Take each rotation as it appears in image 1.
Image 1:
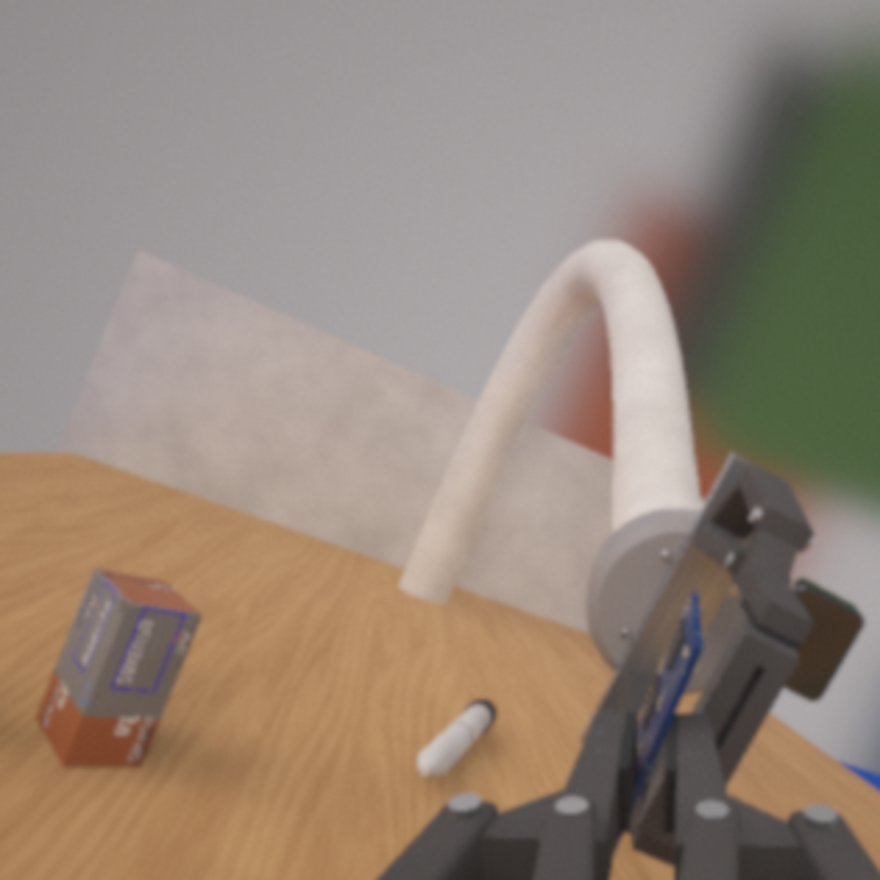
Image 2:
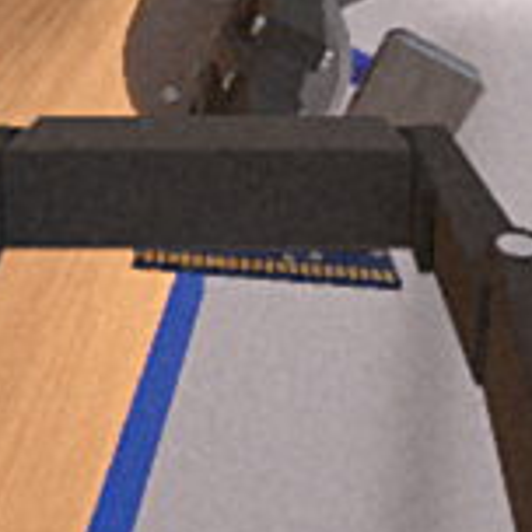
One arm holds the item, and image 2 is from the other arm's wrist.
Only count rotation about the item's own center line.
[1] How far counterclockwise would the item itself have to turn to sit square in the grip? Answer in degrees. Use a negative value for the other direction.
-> +21
